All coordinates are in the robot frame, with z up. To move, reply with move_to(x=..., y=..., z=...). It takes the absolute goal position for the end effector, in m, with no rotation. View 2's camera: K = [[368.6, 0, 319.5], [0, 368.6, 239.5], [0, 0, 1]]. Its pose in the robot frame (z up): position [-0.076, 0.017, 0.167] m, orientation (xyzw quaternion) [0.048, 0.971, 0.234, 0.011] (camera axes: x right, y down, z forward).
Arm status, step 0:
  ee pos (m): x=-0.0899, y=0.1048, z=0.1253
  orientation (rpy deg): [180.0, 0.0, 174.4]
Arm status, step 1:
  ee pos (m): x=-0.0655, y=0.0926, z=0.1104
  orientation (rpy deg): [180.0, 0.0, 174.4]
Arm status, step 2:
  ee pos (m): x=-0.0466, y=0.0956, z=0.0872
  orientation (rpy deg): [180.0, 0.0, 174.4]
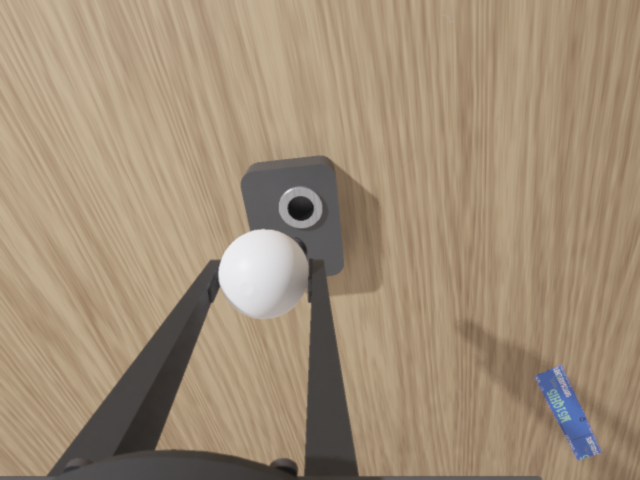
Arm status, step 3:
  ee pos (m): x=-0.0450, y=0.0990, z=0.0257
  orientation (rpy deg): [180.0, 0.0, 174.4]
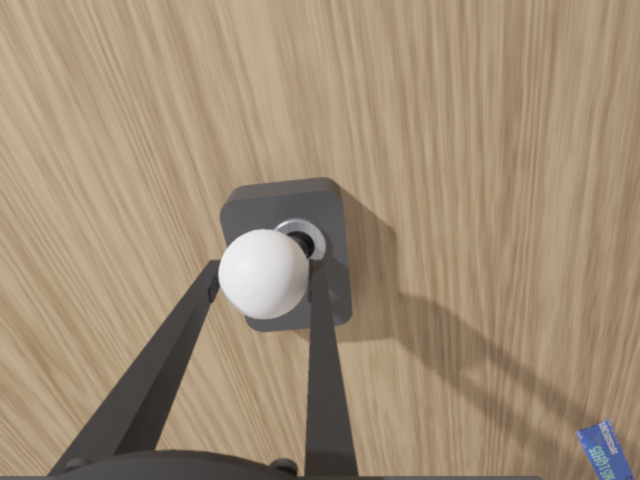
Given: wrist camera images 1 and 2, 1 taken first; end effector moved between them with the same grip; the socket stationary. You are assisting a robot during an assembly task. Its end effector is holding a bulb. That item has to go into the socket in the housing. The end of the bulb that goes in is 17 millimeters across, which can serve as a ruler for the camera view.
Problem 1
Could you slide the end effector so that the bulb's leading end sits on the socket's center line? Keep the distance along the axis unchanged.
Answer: move_to(x=-0.0474, y=0.0987, z=0.0257)

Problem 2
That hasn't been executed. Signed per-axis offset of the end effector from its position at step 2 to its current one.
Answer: x=0.0016, y=0.0034, z=-0.0615

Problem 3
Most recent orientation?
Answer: [180.0, 0.0, 174.4]
